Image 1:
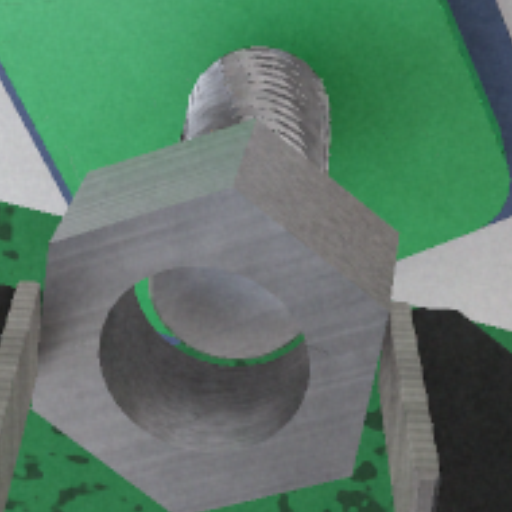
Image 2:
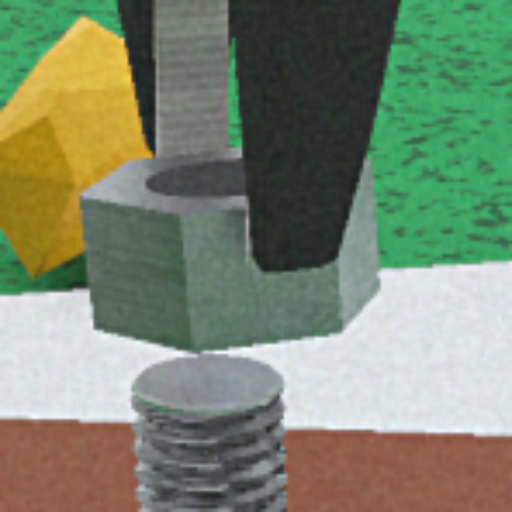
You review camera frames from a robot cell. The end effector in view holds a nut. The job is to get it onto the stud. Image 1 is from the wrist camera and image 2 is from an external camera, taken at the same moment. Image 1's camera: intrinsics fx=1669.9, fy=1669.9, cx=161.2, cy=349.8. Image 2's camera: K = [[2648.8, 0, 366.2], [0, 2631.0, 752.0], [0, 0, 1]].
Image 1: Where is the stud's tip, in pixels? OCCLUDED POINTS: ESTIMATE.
(234, 285)
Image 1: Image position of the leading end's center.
(229, 281)
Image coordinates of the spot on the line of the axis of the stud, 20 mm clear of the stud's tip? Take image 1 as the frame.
(220, 374)
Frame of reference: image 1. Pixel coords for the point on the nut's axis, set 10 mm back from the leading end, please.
(214, 327)
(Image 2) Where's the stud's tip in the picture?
(207, 379)
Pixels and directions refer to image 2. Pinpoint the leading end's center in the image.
(238, 311)
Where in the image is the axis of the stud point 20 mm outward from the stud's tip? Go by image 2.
(201, 226)
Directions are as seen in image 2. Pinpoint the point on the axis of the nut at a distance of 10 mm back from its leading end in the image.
(232, 233)
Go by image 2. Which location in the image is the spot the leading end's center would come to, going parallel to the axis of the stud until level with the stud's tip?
(241, 373)
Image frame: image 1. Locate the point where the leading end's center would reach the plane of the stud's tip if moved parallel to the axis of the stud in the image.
(234, 247)
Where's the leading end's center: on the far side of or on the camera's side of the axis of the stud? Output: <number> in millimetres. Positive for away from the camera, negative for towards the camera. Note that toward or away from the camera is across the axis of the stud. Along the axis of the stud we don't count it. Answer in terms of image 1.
-4.5
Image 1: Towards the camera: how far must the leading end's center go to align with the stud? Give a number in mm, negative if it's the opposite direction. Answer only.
-4.5
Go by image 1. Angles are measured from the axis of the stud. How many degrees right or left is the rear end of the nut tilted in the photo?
4° left.
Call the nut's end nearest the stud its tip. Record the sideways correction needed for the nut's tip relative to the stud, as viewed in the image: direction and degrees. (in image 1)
Left, 4°
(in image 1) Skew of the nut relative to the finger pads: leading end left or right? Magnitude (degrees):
7° right
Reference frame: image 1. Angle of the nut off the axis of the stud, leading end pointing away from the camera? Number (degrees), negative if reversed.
-2
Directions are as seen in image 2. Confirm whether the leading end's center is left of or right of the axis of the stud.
right
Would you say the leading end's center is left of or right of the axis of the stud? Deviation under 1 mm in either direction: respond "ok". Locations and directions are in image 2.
right
